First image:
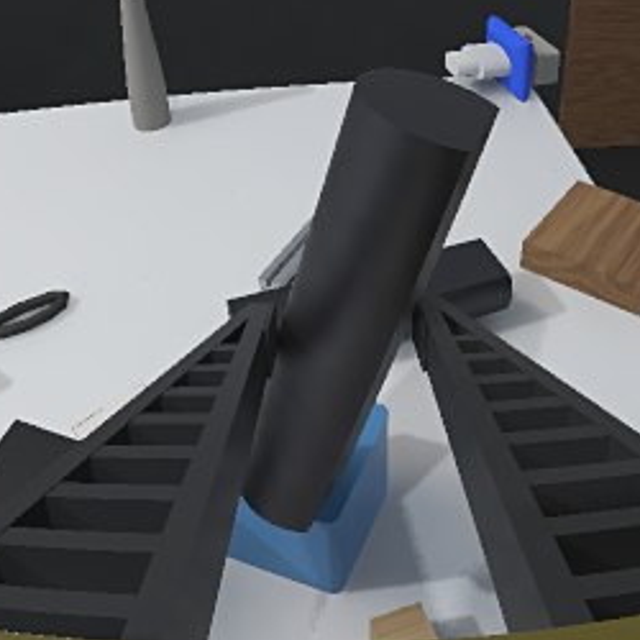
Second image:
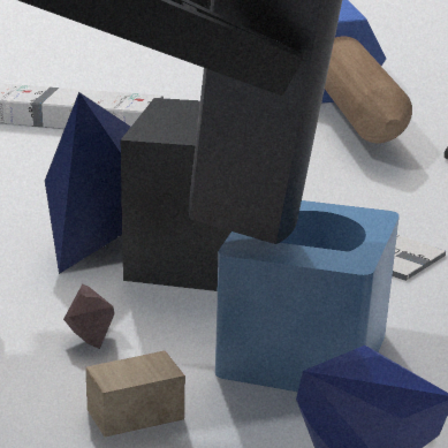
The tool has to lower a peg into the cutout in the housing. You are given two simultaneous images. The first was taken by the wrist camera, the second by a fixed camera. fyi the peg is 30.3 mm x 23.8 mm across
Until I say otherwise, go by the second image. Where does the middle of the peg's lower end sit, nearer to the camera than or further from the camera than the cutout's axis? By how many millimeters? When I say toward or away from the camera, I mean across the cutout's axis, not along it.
6 mm nearer
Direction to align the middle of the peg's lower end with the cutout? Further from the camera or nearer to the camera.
Further
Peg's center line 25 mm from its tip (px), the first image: (322, 417)
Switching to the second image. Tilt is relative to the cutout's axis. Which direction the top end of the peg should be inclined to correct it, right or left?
It should be inclined to the left.
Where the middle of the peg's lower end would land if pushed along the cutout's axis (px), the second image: (241, 239)
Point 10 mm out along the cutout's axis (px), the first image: (288, 418)
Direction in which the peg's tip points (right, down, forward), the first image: [-0.26, 0.80, 0.54]
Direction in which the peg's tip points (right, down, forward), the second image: [0.02, 0.63, 0.78]
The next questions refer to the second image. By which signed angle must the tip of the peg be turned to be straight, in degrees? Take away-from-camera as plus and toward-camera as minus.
-17°
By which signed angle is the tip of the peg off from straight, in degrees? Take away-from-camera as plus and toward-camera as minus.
+17°
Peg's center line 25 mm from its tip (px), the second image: (254, 140)
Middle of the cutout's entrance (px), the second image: (310, 232)
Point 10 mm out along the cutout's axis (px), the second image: (313, 200)
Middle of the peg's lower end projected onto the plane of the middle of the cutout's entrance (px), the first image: (299, 500)
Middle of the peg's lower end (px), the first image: (296, 482)
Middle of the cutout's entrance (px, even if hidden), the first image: (291, 441)
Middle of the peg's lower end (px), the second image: (242, 212)
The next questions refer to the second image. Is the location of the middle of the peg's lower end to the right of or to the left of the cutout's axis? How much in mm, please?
19 mm left
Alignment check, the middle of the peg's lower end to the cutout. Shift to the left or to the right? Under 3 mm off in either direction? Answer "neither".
Right
